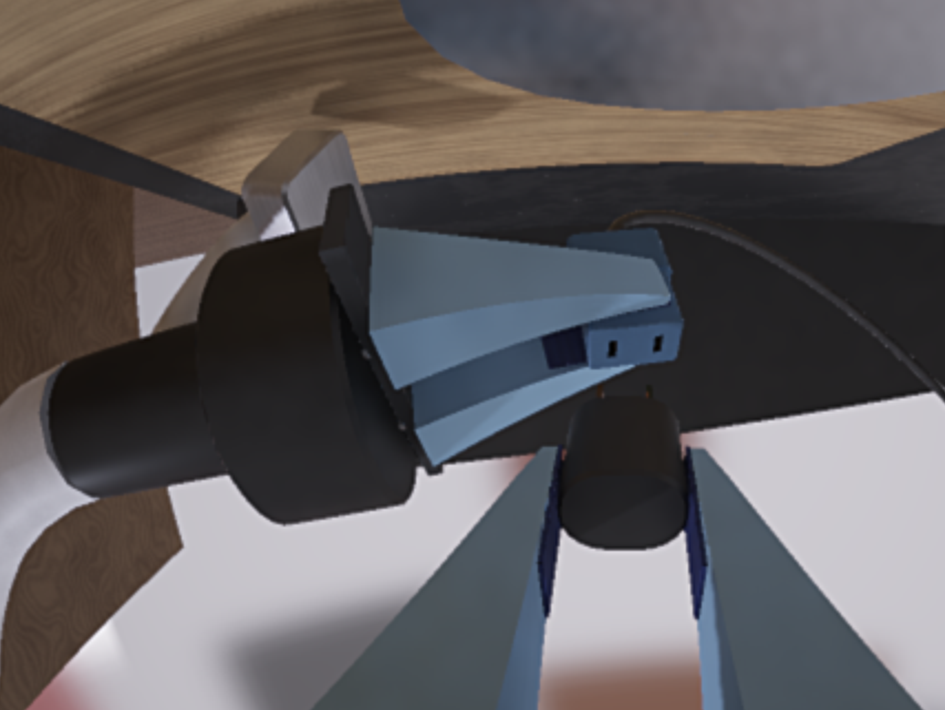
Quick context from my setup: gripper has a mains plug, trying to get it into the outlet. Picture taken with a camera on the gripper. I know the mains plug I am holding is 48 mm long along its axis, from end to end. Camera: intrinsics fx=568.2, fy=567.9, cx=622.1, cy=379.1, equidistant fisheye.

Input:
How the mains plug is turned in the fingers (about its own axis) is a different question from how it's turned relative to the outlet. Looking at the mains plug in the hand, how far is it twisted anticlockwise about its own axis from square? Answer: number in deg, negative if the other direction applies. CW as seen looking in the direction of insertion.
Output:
0.0
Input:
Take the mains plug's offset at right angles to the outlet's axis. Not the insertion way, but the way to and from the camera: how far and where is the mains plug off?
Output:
1.7 mm too far from the camera
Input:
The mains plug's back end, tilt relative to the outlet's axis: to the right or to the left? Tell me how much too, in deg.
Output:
left, 6.0°
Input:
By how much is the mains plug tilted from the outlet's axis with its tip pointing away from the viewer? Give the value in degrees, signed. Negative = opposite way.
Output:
28.8
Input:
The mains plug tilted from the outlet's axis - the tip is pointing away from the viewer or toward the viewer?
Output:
away
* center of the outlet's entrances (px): [635, 346]
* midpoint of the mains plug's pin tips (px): [624, 394]
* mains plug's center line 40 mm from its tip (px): [623, 490]
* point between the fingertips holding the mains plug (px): [623, 472]
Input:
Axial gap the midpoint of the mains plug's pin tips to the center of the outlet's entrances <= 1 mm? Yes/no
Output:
no
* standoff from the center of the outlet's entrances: 13.2 mm
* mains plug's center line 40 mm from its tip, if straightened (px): [657, 537]
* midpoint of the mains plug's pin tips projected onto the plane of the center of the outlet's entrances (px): [615, 355]
